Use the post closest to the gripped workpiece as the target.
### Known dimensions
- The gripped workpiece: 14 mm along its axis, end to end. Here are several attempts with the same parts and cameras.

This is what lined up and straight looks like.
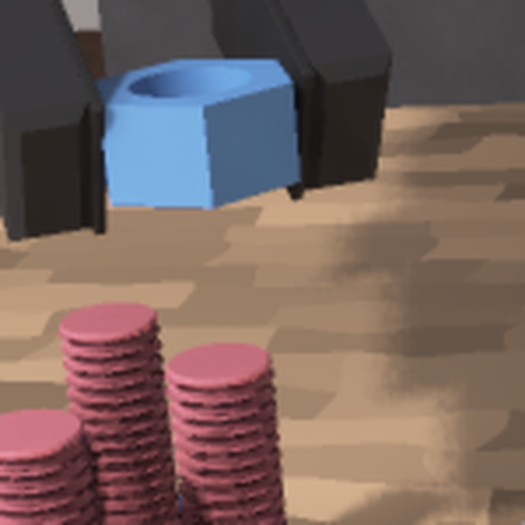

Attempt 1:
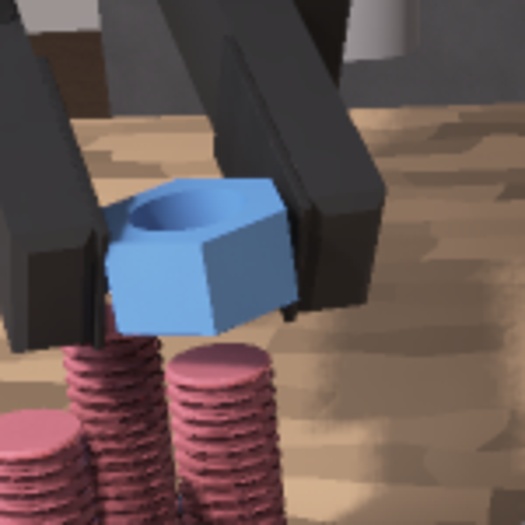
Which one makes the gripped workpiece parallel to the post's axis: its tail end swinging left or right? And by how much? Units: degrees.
right, 3 deg
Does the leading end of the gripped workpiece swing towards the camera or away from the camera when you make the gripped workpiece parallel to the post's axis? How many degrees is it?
towards, 2 deg
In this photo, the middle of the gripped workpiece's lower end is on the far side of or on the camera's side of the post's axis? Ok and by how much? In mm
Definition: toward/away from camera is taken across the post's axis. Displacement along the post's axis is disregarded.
far side, 3.3 mm
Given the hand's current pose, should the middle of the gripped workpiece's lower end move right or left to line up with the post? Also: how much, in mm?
right, 1.3 mm
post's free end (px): (218, 360)
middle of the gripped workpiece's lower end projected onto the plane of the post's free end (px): (208, 353)
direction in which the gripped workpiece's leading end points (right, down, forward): [0.14, 0.87, 0.47]

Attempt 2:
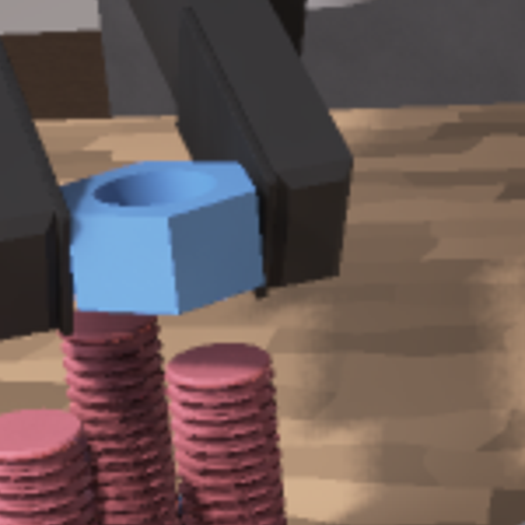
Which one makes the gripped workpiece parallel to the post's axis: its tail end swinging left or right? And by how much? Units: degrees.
0 deg
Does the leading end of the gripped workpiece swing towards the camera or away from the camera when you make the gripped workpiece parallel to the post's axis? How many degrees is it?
0 deg
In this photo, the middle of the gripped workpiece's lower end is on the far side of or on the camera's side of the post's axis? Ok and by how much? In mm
camera's side, 1.6 mm
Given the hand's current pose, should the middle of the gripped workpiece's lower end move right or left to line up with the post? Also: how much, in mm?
right, 6.2 mm
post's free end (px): (218, 360)
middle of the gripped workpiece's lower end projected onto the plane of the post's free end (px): (175, 369)
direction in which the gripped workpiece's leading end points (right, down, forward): [0.09, 0.90, 0.43]

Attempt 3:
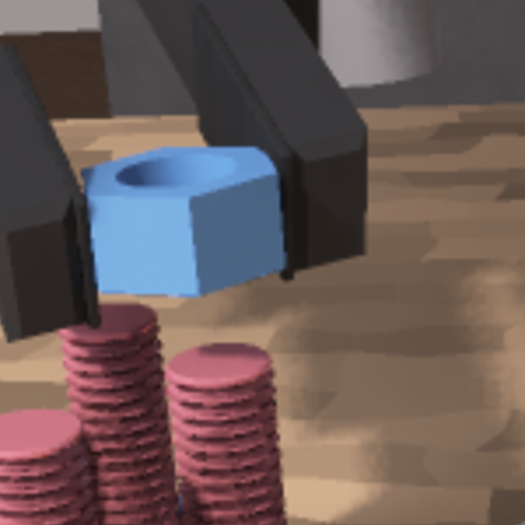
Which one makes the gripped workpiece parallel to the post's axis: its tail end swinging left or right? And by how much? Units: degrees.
0 deg
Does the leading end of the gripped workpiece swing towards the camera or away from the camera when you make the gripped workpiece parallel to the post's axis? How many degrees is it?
away, 1 deg
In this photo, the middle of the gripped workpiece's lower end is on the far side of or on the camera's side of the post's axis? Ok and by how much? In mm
camera's side, 1.3 mm
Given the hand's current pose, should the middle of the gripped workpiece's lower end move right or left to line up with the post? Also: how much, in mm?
right, 3.0 mm
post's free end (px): (218, 360)
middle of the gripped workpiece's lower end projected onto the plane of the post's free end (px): (197, 366)
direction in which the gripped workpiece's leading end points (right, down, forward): [0.09, 0.90, 0.42]

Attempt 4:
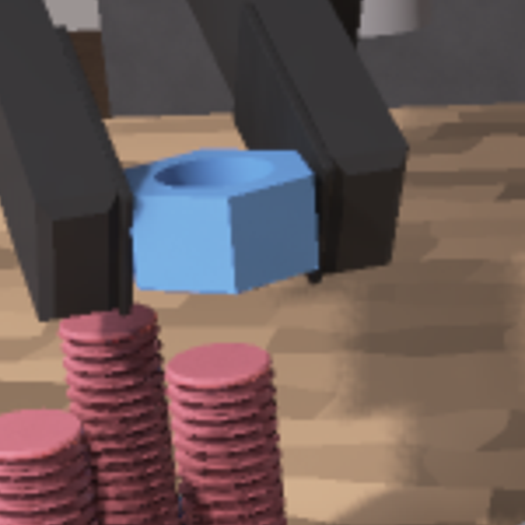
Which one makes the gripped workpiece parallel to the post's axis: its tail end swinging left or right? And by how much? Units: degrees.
left, 1 deg
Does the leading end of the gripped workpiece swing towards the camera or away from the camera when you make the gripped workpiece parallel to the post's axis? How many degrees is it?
away, 1 deg
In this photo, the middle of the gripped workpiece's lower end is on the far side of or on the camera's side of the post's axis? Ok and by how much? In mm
far side, 5.5 mm
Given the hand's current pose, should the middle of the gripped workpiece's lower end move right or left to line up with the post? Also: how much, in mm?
left, 2.0 mm
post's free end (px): (218, 360)
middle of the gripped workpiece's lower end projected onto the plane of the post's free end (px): (230, 346)
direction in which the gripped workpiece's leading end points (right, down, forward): [0.08, 0.91, 0.41]

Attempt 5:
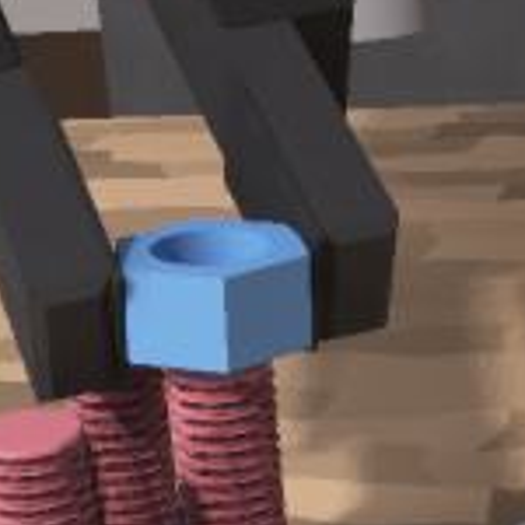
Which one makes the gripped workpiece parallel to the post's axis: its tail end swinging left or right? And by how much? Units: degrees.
left, 2 deg
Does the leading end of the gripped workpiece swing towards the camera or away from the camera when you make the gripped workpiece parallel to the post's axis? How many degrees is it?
0 deg
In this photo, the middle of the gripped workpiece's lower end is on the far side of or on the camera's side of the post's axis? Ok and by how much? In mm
camera's side, 0.1 mm
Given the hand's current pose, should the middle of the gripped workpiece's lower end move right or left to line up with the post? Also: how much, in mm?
right, 0.1 mm
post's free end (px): (218, 360)
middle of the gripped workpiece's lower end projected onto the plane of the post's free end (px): (217, 361)
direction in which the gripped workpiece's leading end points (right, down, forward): [0.05, 0.90, 0.43]

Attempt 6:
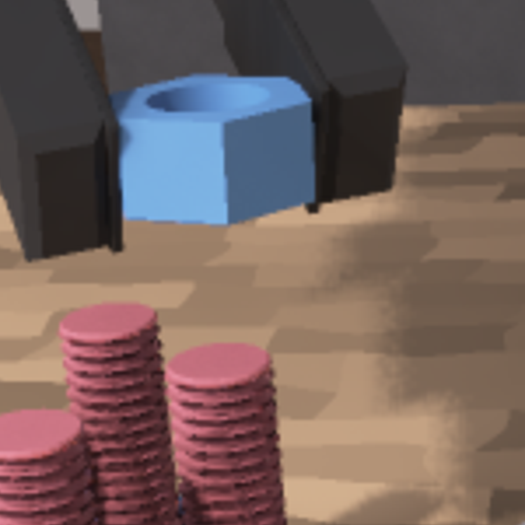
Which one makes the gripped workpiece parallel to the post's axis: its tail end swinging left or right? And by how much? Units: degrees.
left, 2 deg
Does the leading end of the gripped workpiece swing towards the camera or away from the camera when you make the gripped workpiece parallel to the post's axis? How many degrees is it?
0 deg
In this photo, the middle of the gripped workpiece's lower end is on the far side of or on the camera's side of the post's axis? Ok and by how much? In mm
camera's side, 2.2 mm
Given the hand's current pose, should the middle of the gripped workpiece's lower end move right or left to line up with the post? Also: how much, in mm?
left, 1.7 mm
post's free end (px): (218, 360)
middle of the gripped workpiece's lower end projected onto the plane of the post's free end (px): (231, 364)
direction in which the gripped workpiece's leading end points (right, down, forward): [0.06, 0.90, 0.43]

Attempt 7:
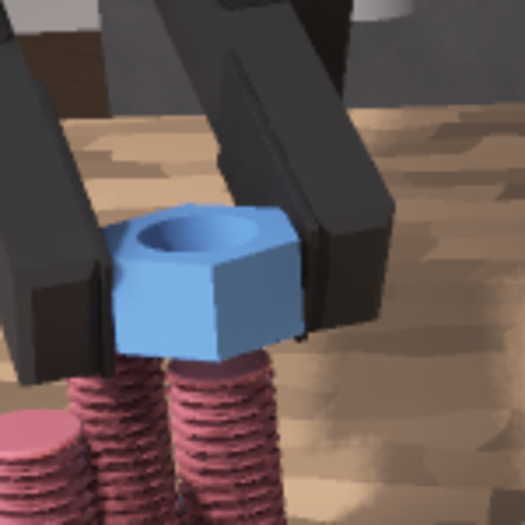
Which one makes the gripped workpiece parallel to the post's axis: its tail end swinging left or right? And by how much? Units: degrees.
left, 2 deg
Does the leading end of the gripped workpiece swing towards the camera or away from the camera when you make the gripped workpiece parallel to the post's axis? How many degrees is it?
0 deg
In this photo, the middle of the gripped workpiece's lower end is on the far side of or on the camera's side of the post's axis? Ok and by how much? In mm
camera's side, 3.6 mm
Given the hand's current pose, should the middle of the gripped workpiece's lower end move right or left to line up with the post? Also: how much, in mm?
right, 1.3 mm
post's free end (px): (218, 360)
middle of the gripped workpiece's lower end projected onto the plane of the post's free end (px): (210, 370)
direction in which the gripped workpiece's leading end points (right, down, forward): [0.06, 0.90, 0.44]
